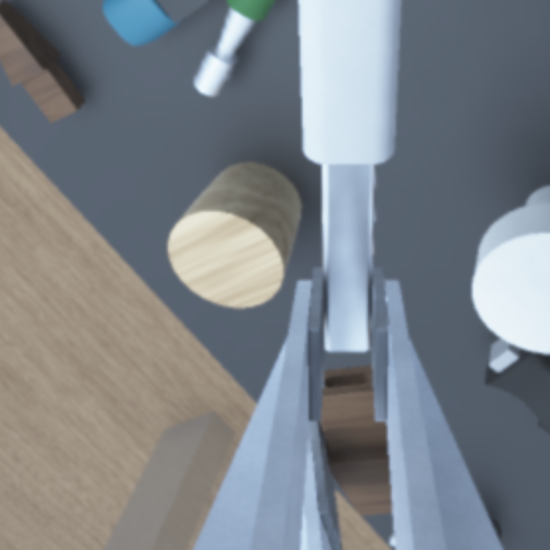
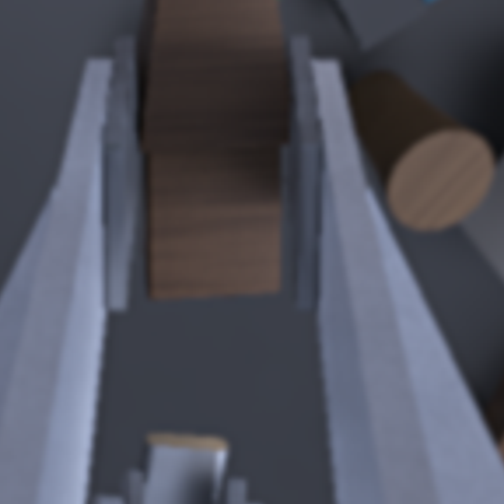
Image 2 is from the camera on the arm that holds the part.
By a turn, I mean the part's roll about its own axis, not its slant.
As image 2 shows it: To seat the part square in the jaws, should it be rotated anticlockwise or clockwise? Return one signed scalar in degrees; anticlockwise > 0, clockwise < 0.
-7

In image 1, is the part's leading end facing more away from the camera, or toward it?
Toward

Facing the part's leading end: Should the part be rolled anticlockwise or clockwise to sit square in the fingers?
Anticlockwise

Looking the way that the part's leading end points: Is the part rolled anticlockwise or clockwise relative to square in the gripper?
Anticlockwise
